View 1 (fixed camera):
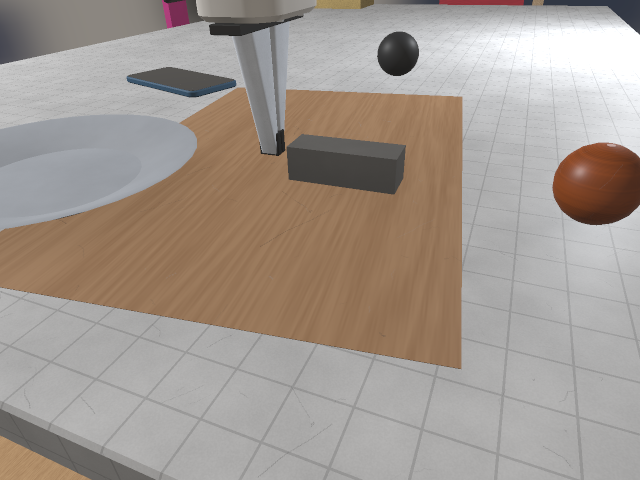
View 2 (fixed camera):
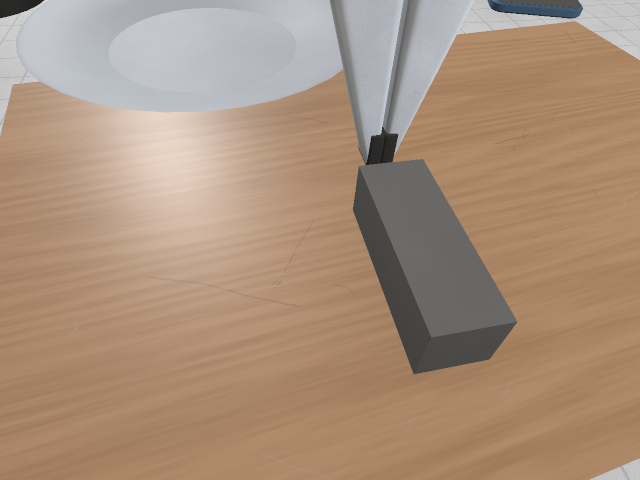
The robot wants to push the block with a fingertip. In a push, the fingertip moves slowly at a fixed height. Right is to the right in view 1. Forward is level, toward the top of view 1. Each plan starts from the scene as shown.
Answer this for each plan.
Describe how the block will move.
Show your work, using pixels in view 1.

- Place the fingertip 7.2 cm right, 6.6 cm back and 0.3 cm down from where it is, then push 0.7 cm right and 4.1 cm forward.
Center of mass: [345, 162]
Path: [370, 190] to [375, 165]
Looking along the push, its line passes 2.2 cm right of the center of mass.
Pushing on the right turns it counterclockwise.
Answer: It slides, and turns counterclockwise by about 35° (seen from above).

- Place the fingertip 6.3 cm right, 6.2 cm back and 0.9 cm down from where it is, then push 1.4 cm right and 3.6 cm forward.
Center of mass: [345, 162]
Path: [357, 195] to [373, 172]
Looking along the push, its line passes 2.0 cm right of the center of mass.
Pushing on the right turns it counterclockwise.
Answer: It slides, and turns counterclockwise by about 35° (seen from above).

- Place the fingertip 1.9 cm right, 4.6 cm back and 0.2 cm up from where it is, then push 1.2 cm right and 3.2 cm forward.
Center of mass: [345, 162]
Path: [293, 173] to [311, 155]
Looking along the push, its line passes 2.7 cm left of the center of mass.
Pushing on the left turns it clockwise.
Answer: It slides, and turns clockwise by about 25° (seen from above).

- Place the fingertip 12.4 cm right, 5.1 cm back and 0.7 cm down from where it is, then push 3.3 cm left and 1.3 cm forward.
Center of mass: [345, 162]
Path: [442, 183] to [393, 177]
Looking along the push, its line passes 0.3 cm left of the center of mass.
That leaves almost no lever to turn it.
Answer: It slides along with almost no turn.

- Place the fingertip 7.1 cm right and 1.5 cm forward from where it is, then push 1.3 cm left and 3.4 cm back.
Center of mass: [345, 162]
Path: [360, 143] to [347, 160]
The line of the push goes through the center of mass.
That leaves almost no lever to turn it.
Answer: It slides along with almost no turn.

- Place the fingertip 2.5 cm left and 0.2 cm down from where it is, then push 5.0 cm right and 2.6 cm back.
Center of mass: [345, 162]
Path: [241, 155] to [303, 167]
Looking along the push, its line passes 1.8 cm right of the center of mass.
Pushing on the right turns it counterclockwise.
Answer: It slides, and turns counterclockwise by about 10° (seen from above).
